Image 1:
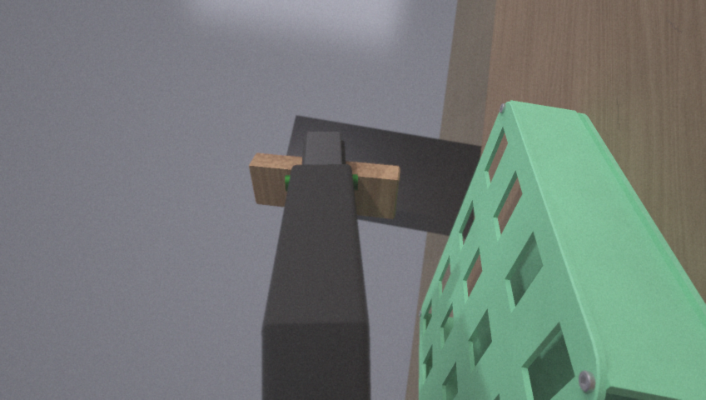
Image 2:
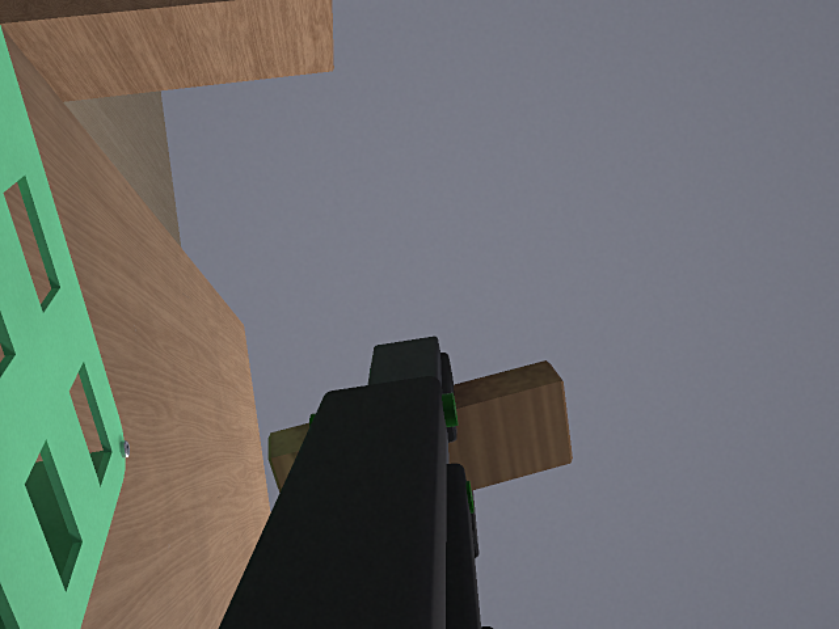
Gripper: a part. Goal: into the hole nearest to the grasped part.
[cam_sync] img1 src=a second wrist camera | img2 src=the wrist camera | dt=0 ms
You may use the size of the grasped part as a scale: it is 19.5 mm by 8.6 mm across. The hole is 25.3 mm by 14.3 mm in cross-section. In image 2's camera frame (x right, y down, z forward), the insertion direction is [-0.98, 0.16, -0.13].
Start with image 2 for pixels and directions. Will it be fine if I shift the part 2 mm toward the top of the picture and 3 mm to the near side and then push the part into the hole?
No. That move goes the wrong way. Tilt the part's tail end 5 degrees toward the bottom of the picture and 3 degrees to the far side, pivoting on its tip. Move the part 2 mm toward the top of the picture and 3 mm to the far side. Then guide it straight in.
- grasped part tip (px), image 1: (397, 193)
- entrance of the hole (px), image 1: (506, 206)
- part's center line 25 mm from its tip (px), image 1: (333, 186)
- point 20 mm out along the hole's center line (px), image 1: (455, 197)
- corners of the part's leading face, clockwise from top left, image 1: (400, 168), (399, 180), (395, 216), (396, 204)
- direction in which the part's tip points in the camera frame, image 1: [0.99, 0.10, -0.12]
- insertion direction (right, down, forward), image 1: [0.98, 0.17, -0.05]
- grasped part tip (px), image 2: (281, 486)
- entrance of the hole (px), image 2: (55, 515)
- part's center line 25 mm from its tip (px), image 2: (406, 453)
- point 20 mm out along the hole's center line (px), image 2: (163, 495)
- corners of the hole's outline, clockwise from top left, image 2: (46, 439), (82, 541), (65, 592), (24, 484)
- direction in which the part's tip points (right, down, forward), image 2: [-0.97, 0.24, -0.09]
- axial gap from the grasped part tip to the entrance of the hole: 43 mm
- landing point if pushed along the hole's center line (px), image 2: (51, 529)
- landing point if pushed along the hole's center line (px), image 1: (508, 212)

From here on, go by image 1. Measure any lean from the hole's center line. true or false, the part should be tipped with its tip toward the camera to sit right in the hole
false

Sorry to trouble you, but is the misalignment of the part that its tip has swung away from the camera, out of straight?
No
